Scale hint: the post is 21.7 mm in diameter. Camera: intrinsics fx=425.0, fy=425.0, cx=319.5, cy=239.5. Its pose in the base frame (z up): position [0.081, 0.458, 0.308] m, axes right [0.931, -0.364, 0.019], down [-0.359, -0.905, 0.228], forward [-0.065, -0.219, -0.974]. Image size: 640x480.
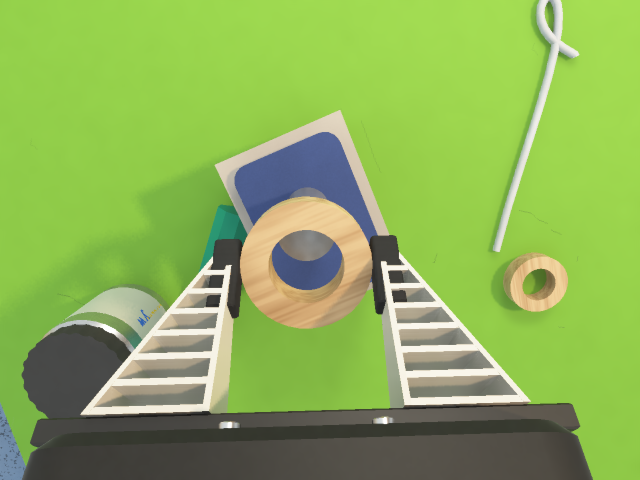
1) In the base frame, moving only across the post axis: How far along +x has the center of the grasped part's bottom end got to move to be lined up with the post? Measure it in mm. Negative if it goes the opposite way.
2
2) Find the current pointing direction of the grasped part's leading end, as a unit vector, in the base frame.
[0.00, 0.00, -1.00]
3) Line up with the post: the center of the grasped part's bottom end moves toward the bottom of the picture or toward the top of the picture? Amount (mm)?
Up, 7 mm
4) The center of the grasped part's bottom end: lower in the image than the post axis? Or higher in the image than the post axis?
Lower
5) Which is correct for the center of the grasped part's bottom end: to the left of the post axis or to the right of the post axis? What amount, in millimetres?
0 mm
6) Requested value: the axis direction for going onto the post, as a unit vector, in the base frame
[0.00, 0.00, -1.00]
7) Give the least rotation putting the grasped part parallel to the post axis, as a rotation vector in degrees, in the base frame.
[0, 0, 0]
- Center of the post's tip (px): (306, 232)
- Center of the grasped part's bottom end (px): (306, 256)
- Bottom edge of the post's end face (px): (306, 261)
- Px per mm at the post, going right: 2.7
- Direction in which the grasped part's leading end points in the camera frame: [-0.02, -0.23, 0.97]
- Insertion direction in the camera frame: [-0.02, -0.23, 0.97]
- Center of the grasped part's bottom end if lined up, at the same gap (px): (305, 238)
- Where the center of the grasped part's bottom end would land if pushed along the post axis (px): (307, 250)
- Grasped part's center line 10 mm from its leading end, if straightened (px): (306, 265)
